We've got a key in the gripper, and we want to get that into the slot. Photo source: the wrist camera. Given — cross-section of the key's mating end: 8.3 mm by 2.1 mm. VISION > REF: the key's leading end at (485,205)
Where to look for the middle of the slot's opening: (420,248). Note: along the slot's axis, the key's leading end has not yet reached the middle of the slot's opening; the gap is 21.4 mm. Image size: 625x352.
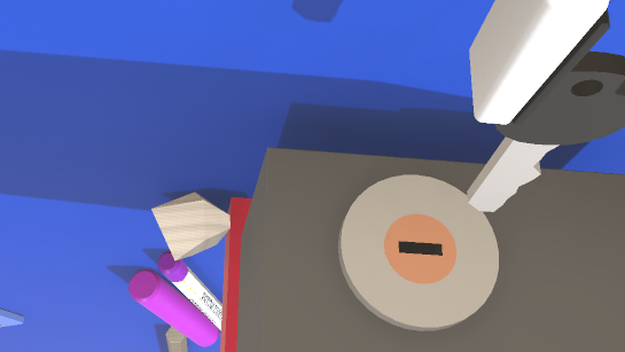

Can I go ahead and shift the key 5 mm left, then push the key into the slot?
No. Tilt the key's tail end 3° down in the image, pivoting on its tip. Then make that move, and slide it straight in.
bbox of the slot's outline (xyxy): [398, 241, 442, 255]
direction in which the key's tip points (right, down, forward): [-0.07, 0.44, 0.89]
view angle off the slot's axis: 26°
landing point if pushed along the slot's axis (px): (446,247)
